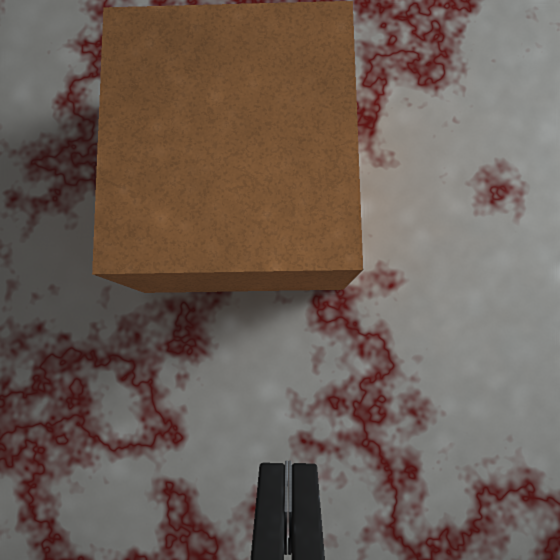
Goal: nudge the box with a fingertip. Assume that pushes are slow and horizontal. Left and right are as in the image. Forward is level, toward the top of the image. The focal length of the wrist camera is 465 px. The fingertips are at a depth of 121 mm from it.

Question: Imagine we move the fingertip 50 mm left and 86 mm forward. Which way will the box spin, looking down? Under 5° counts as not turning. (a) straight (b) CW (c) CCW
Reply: b
